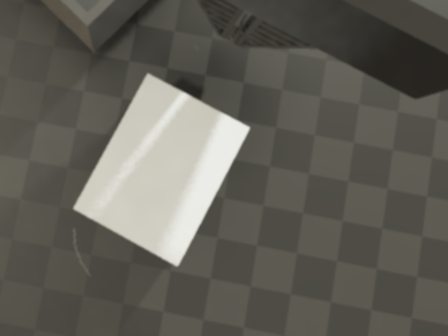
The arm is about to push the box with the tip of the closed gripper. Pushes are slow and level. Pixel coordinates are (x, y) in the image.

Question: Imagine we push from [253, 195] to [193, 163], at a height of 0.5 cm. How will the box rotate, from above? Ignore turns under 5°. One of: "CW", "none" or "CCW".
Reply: CCW
